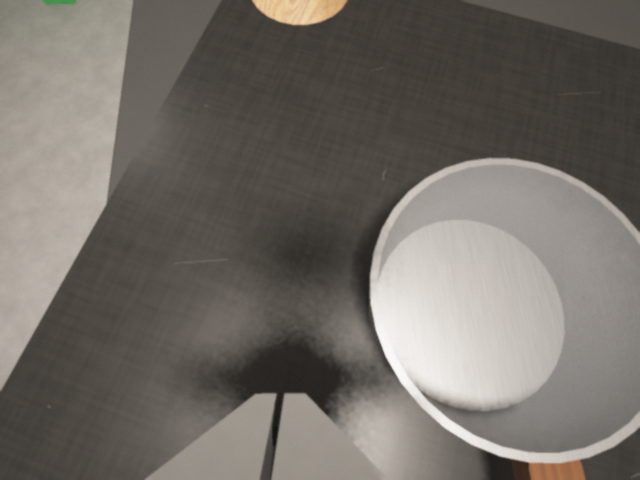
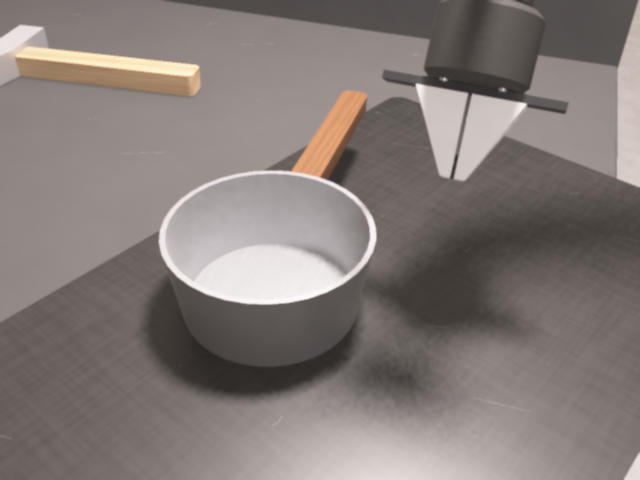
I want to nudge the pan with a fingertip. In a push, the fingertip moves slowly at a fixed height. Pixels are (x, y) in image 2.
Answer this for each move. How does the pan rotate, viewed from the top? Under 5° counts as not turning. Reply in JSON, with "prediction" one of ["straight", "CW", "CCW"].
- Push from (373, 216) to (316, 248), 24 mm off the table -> {"prediction": "straight"}
